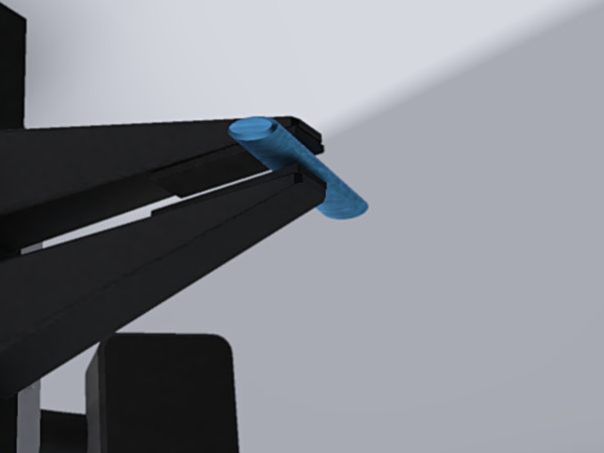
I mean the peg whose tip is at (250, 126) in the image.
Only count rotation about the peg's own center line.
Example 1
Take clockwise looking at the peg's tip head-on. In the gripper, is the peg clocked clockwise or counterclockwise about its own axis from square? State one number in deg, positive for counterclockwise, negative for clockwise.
-15

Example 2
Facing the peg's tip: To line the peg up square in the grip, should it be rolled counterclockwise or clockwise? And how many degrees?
Counterclockwise, 15 deg
